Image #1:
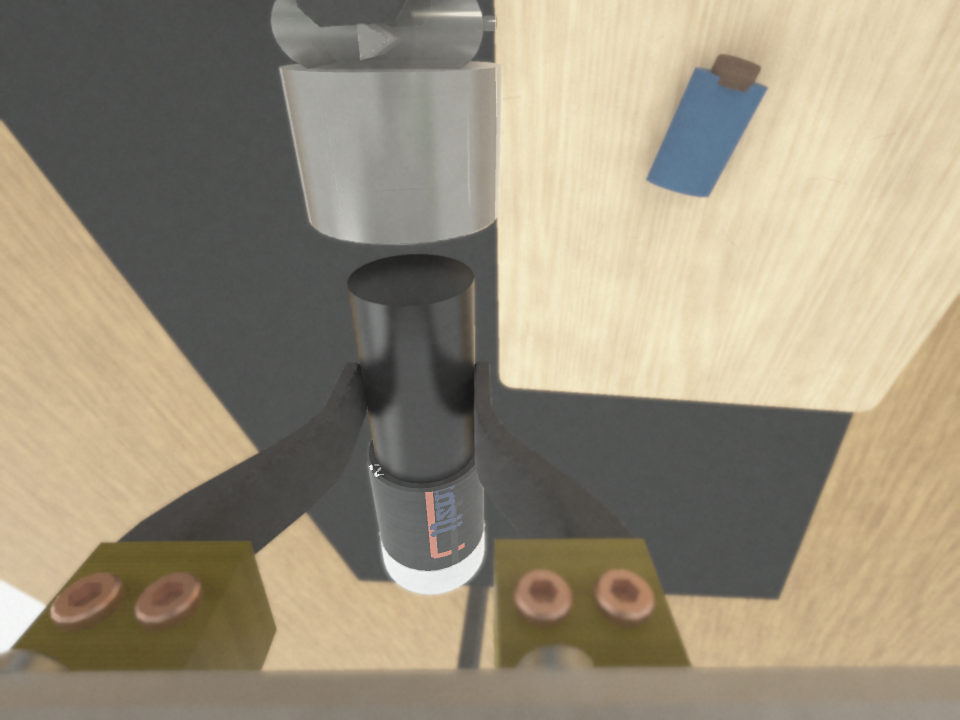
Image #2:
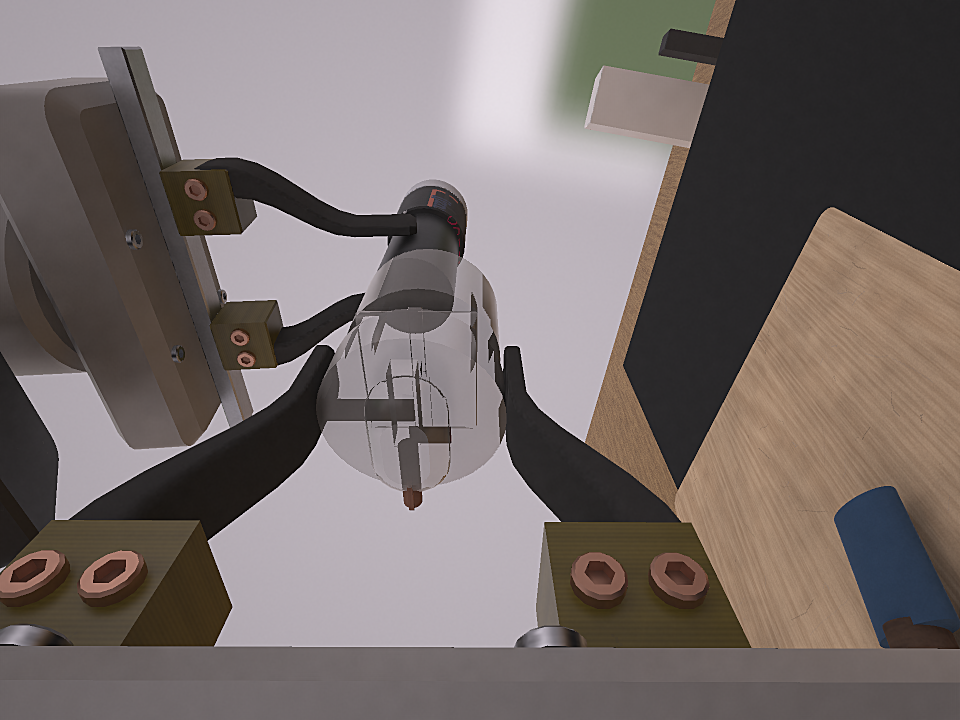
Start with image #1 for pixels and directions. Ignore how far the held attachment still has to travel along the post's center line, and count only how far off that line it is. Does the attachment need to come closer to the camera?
Yes.
